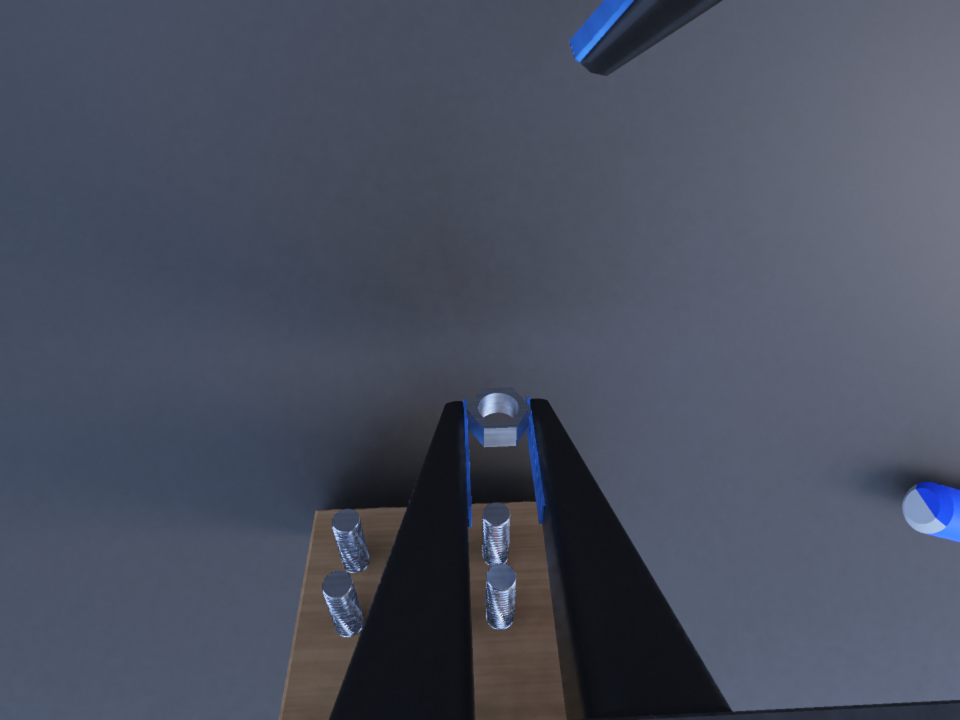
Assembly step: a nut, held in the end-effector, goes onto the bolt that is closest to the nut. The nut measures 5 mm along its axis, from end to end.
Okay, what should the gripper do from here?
It's lined up and straight, so slide it straight on.
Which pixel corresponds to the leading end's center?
[498, 426]
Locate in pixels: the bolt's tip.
[496, 513]
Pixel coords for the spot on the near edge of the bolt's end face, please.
[496, 525]
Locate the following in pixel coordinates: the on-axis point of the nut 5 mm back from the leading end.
[498, 407]
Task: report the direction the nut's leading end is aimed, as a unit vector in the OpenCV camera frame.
[0.01, 0.74, 0.67]
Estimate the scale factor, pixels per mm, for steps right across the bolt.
4.8
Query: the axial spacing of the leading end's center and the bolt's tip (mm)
26.8
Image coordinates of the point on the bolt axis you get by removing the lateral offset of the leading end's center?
[498, 427]
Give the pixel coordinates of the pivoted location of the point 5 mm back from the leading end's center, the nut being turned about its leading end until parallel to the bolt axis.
[498, 407]
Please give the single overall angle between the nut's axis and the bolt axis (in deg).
0
